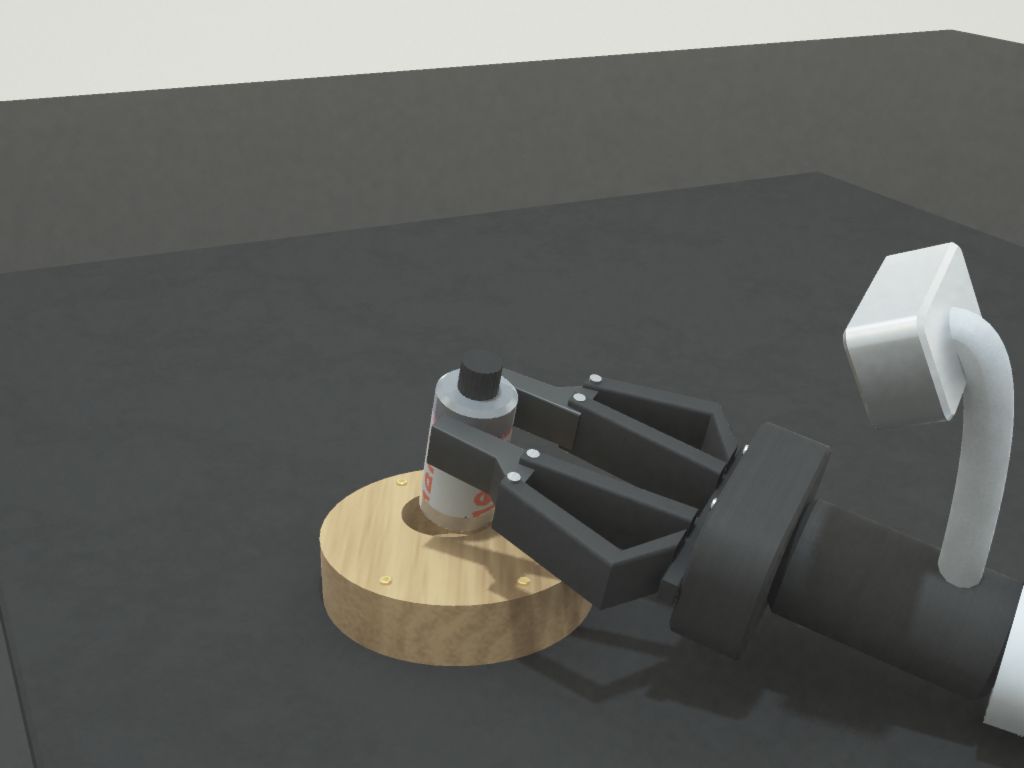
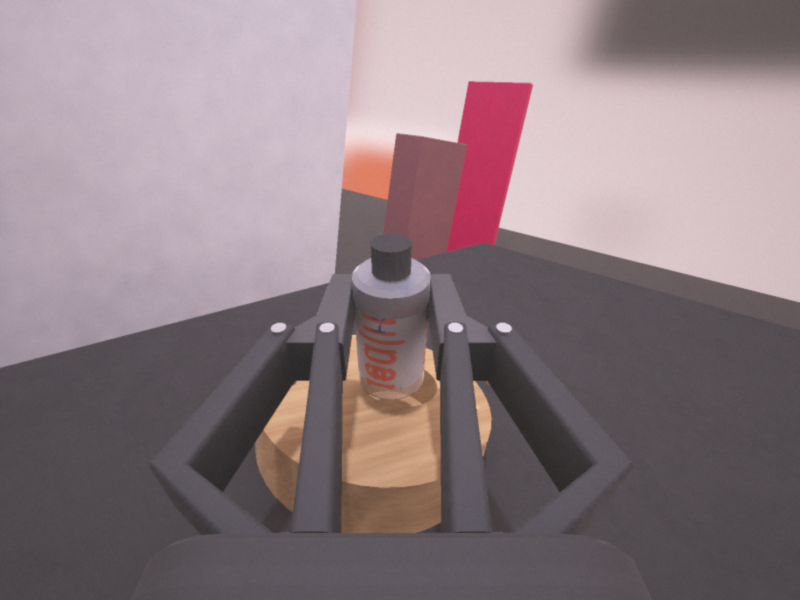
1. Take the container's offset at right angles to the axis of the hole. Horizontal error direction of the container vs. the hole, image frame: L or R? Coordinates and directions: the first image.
R

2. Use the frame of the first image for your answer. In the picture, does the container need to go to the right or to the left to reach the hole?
It needs to go to the left.

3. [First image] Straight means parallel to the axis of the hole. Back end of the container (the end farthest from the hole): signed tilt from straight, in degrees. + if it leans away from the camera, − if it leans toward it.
-13°

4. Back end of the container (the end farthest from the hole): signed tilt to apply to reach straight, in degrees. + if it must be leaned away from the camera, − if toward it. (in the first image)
13°

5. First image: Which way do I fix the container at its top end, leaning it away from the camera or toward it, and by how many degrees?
Away from the camera, 13°

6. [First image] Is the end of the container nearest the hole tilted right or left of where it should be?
left

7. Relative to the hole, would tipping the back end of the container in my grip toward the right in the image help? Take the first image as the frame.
No

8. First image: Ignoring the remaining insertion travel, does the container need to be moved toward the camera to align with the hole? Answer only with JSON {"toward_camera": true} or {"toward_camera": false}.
{"toward_camera": false}

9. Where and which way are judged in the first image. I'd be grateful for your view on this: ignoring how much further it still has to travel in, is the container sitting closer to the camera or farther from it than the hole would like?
closer
